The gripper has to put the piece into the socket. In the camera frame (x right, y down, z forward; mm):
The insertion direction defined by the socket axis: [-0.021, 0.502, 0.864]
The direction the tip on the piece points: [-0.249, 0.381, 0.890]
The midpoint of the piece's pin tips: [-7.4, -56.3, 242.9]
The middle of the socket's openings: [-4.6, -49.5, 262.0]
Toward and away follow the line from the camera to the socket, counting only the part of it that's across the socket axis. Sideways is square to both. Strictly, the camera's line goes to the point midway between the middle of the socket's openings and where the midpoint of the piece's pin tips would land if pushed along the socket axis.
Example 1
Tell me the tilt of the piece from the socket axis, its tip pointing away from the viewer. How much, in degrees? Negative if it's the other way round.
7.1
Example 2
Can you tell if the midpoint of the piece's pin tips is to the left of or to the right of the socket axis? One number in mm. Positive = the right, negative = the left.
-3.3
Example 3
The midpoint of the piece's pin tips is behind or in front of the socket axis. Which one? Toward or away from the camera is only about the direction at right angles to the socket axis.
in front
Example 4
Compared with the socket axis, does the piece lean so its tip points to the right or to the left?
left
